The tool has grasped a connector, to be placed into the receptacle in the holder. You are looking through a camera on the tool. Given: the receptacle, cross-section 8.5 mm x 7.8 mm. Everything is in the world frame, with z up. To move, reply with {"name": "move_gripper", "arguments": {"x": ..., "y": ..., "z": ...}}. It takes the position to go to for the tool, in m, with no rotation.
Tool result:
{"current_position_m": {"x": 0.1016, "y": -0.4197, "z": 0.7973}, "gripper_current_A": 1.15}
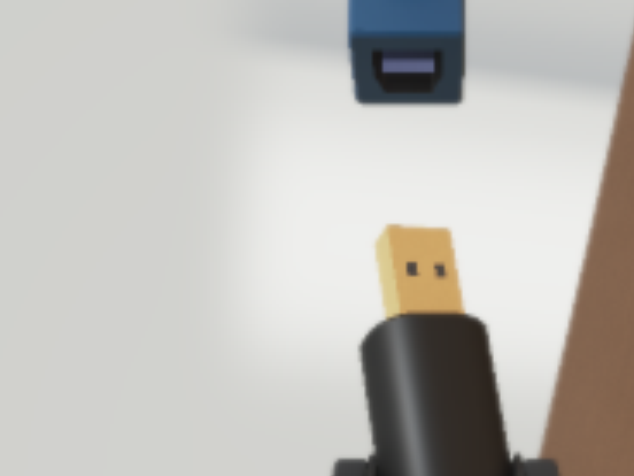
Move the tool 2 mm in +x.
{"name": "move_gripper", "arguments": {"x": 0.1036, "y": -0.4197, "z": 0.7973}}
